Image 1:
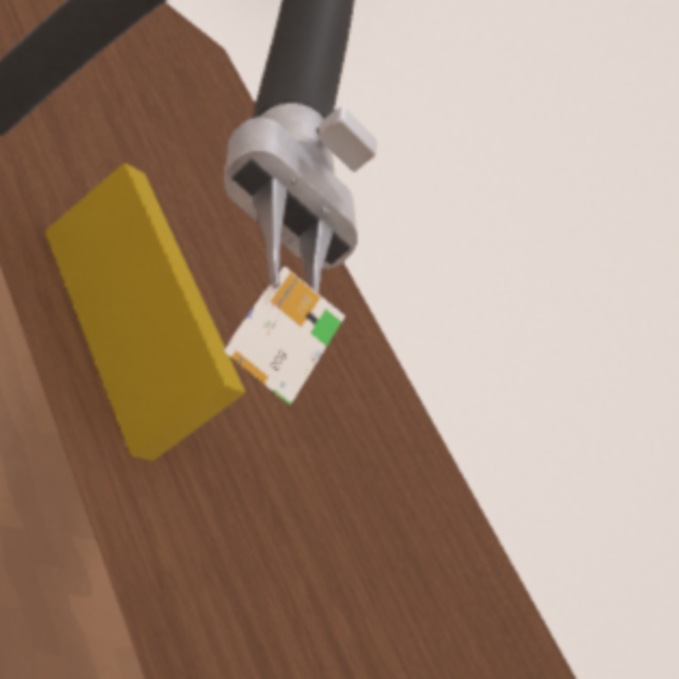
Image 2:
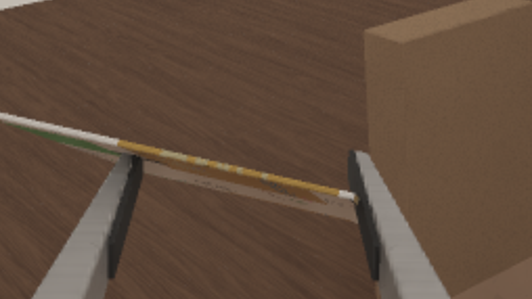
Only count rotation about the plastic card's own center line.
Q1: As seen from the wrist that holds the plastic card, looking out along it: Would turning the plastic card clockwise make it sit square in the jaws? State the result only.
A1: no
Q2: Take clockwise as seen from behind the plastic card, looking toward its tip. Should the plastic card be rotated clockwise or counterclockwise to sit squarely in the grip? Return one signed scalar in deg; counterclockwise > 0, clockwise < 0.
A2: 13
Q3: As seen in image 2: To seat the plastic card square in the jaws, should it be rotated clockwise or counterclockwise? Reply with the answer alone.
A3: counterclockwise
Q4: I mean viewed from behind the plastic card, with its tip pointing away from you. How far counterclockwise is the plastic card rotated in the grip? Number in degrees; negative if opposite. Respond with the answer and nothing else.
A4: -13
